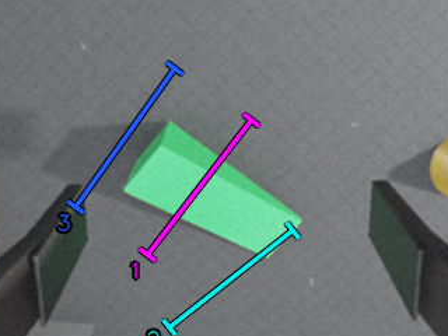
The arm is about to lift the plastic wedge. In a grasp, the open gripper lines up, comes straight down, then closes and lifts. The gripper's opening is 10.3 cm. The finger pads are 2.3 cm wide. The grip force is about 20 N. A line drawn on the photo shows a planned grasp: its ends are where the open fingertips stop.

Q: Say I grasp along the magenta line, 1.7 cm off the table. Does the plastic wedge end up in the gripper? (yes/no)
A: yes
